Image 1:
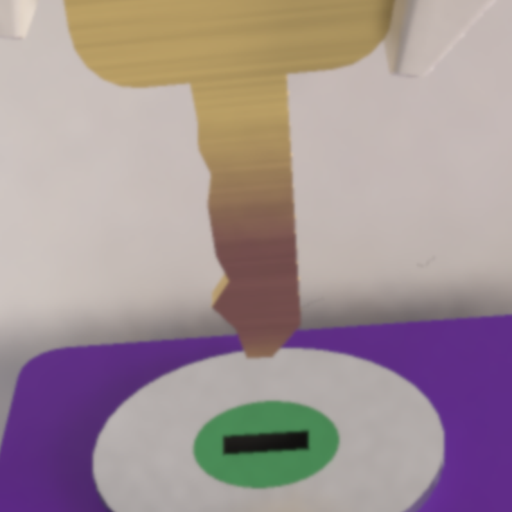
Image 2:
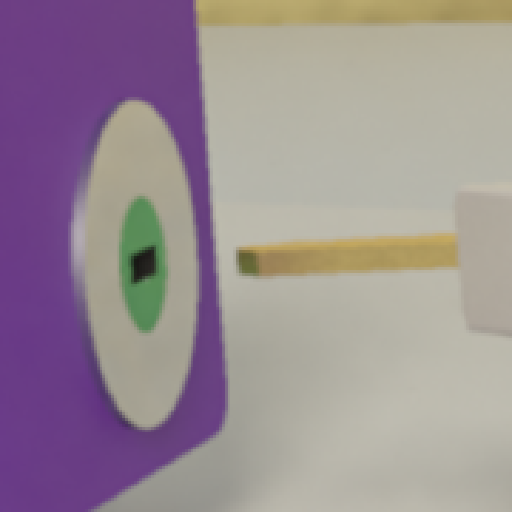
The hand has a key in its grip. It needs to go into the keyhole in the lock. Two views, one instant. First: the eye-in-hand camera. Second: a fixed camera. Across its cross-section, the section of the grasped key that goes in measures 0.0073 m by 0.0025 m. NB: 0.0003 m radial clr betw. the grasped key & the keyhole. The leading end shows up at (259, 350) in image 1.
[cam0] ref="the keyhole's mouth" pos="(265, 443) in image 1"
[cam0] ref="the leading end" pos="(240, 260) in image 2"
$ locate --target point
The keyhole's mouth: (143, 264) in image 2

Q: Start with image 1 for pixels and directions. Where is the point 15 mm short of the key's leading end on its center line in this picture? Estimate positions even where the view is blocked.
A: (246, 188)

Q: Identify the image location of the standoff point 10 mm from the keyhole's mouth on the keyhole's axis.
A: (257, 349)

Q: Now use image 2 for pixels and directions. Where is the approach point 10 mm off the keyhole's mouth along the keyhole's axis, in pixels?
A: (241, 260)

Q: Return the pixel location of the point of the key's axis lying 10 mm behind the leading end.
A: (339, 255)

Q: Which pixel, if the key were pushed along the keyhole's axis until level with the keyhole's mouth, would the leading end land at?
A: (142, 264)

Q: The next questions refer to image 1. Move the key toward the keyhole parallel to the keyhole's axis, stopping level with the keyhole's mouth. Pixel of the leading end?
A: (267, 443)

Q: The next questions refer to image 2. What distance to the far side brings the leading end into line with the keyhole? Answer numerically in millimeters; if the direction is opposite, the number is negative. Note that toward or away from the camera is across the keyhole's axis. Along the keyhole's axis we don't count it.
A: 0.2
